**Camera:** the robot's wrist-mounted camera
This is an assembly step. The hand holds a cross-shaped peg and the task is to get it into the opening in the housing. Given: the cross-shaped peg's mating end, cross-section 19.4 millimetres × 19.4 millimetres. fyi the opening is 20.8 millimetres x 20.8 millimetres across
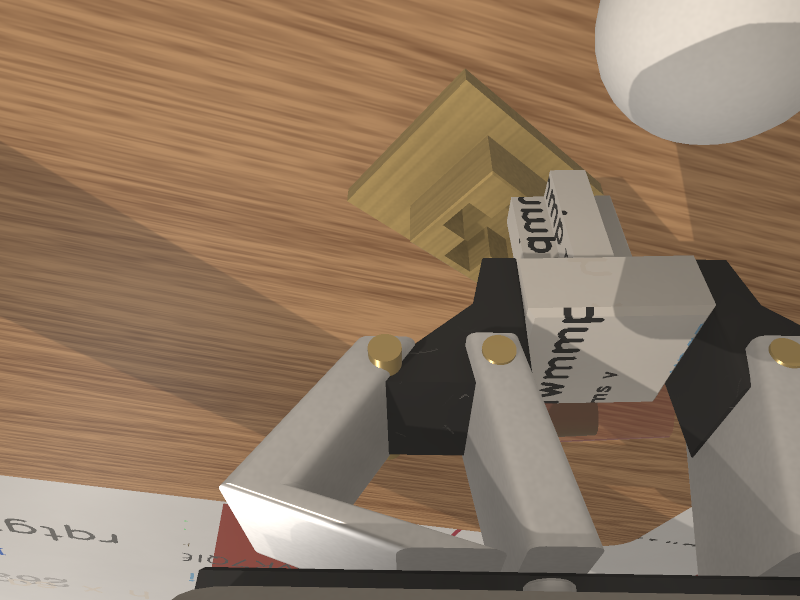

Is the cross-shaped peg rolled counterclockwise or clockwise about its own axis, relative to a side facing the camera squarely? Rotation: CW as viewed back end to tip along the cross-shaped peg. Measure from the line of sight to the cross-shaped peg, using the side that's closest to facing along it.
Clockwise
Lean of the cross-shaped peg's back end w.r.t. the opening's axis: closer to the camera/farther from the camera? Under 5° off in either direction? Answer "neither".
neither
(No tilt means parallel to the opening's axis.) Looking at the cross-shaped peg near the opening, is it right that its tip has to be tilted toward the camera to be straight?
No
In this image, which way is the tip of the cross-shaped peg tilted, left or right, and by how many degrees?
Left, 2 degrees
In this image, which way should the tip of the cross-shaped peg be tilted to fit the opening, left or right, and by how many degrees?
Right, 2 degrees
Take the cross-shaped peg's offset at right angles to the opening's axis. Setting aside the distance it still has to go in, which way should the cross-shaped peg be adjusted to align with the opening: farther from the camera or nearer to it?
Farther
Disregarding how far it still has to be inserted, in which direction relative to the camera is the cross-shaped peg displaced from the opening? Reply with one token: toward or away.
toward
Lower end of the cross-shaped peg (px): [557, 208]
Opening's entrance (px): [490, 238]
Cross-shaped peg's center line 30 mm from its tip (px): [590, 329]
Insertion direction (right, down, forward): [0.02, -0.76, 0.65]
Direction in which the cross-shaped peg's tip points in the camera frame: [-0.02, -0.77, 0.63]
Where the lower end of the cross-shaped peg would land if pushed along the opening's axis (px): [556, 204]
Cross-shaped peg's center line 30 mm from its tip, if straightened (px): [585, 326]
